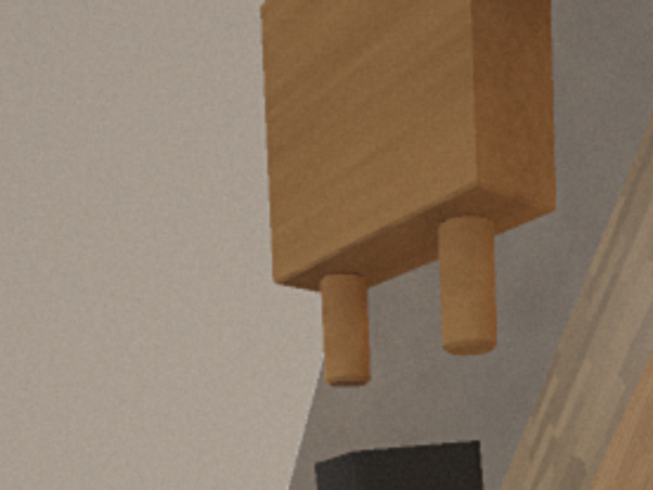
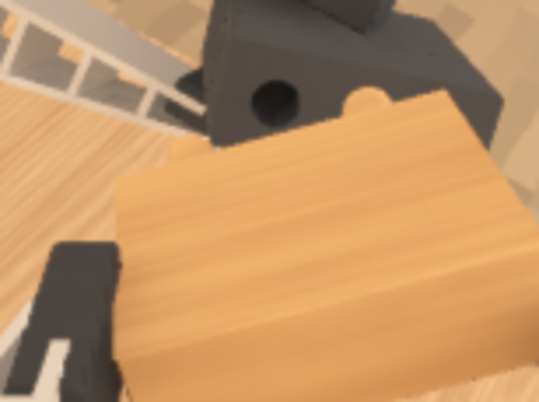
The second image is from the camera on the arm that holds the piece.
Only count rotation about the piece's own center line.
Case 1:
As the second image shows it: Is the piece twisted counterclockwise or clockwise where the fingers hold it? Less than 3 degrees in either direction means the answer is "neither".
Counterclockwise

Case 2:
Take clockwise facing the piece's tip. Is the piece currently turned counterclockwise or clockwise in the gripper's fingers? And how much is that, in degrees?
Clockwise, 12.0 degrees

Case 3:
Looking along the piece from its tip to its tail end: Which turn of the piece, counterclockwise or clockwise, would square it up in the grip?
Counterclockwise

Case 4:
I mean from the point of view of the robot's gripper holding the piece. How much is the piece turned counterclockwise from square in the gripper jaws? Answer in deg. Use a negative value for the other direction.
12.0
